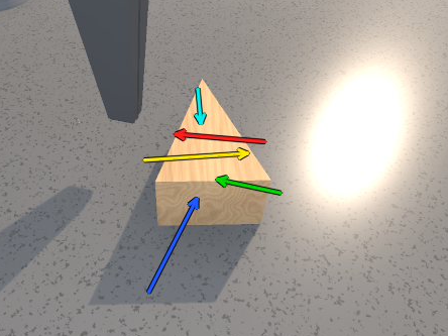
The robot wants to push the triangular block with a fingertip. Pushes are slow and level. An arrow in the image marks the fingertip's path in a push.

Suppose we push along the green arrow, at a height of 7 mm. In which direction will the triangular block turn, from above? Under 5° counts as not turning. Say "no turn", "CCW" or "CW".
CW
